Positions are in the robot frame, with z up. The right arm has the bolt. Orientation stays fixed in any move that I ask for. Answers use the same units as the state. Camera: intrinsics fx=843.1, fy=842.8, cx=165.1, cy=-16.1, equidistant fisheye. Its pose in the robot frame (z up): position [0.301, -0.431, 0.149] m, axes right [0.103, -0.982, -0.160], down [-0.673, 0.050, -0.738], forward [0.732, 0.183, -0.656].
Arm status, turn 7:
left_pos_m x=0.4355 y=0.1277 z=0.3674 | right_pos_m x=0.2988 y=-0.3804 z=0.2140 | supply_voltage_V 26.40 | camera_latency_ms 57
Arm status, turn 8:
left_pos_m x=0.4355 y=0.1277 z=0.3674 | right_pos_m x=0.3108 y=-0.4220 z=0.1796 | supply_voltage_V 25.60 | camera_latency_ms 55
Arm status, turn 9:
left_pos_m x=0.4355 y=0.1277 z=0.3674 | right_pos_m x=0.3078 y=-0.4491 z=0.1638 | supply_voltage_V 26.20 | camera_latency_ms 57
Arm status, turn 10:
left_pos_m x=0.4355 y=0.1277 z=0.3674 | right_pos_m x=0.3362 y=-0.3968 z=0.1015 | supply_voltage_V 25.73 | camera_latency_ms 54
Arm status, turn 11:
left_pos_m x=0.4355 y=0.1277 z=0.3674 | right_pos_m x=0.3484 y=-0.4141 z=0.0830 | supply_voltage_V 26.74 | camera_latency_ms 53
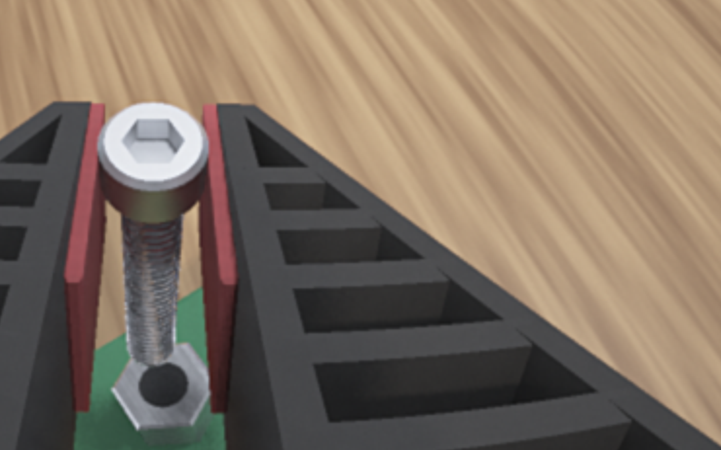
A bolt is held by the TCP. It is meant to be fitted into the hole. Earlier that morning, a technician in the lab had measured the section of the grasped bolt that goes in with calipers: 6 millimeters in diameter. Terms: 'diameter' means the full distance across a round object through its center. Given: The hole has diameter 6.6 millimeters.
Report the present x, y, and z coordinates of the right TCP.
x=0.3484 y=-0.4141 z=0.0830

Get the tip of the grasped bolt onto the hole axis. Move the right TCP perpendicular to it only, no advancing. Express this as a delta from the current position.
x=-0.0021 y=-0.0005 z=0.0000

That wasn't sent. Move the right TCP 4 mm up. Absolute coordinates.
x=0.3484 y=-0.4141 z=0.0870

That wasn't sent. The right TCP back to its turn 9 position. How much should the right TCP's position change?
x=-0.0406 y=-0.0350 z=0.0808
